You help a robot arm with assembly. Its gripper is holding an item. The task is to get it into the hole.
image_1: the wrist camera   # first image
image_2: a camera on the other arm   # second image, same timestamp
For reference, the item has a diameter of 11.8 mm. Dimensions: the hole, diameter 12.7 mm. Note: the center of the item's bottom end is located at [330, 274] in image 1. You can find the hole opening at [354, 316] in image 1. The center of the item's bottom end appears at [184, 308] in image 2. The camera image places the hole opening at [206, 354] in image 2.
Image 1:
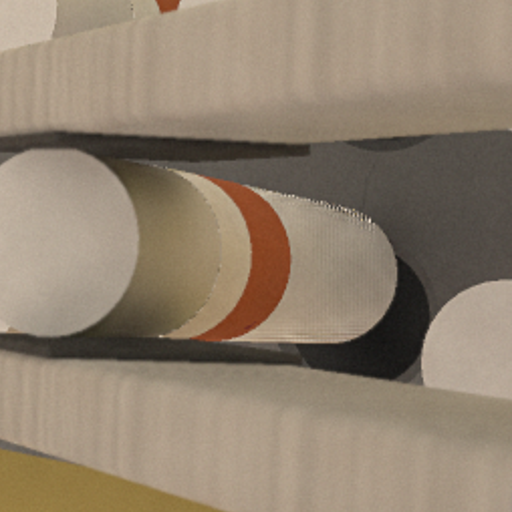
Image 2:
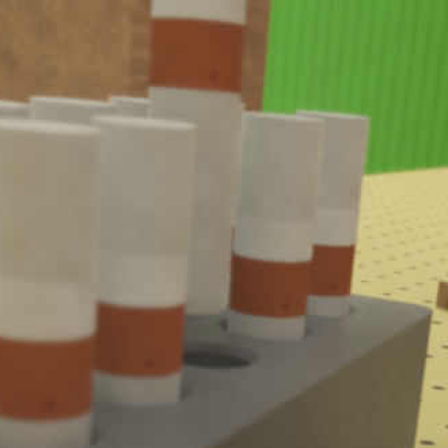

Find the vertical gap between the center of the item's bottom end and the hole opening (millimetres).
6 mm

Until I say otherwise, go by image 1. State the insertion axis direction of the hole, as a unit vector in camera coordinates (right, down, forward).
[0.55, 0.04, 0.83]

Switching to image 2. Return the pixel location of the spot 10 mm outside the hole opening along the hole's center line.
[211, 282]

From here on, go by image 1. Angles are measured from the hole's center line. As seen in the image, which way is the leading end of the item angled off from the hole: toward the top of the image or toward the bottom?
bottom

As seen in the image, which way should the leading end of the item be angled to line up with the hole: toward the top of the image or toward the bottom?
top

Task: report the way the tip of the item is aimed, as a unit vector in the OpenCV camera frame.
[0.51, 0.07, 0.85]

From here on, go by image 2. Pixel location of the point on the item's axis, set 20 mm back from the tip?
[191, 156]

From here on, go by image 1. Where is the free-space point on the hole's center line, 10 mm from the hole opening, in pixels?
[313, 317]

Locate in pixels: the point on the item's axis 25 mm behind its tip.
[227, 262]

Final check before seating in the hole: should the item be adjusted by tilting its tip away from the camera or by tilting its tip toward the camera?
It should be adjusted by tilting its tip 2.5° toward the camera.

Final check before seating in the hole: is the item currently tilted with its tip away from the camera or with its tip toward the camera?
It is tilted with its tip 2.5° away from the camera.

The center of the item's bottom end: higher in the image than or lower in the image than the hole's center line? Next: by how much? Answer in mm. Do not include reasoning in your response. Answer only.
higher, 4 mm

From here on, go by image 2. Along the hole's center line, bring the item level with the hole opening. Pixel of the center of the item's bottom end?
[181, 350]

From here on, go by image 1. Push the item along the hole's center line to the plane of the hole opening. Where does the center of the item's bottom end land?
[354, 274]
